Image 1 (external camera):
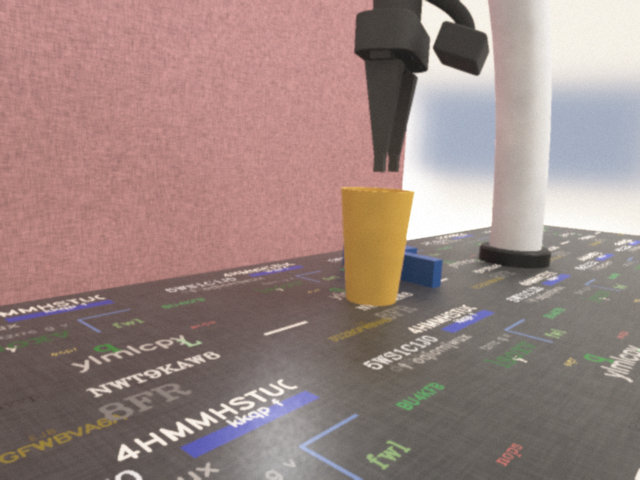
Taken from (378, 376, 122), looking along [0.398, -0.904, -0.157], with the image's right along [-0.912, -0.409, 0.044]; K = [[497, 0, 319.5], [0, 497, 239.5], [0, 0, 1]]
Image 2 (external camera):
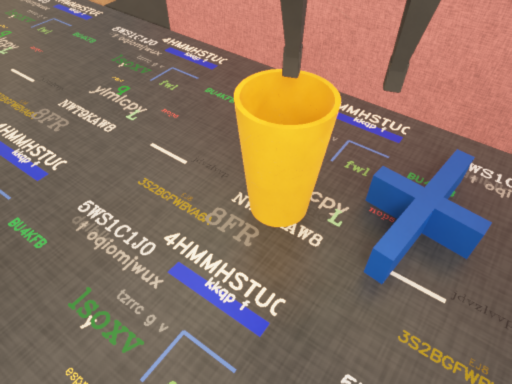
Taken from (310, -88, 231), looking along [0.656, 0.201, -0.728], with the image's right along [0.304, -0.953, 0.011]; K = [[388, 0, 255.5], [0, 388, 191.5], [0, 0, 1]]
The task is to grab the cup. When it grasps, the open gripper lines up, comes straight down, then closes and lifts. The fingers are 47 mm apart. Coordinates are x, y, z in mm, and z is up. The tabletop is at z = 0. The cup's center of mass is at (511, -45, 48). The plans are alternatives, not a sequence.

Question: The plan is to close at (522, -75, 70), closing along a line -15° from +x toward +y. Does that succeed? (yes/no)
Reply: no

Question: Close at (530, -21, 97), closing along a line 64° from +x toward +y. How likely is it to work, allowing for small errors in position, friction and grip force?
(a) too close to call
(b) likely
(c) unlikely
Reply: a

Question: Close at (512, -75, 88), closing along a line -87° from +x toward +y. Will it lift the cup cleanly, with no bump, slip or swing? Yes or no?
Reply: Yes

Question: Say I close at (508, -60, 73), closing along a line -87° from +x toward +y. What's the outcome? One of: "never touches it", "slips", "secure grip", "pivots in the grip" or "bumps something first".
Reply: secure grip

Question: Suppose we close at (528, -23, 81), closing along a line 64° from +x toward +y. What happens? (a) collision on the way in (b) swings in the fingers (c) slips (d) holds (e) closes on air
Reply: d
